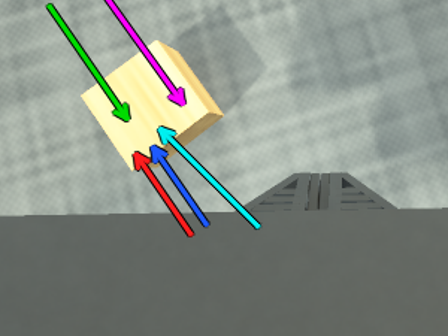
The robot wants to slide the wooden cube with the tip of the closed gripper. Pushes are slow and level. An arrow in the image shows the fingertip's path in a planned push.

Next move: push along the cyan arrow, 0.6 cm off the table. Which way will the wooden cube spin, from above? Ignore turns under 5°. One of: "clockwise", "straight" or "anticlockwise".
clockwise
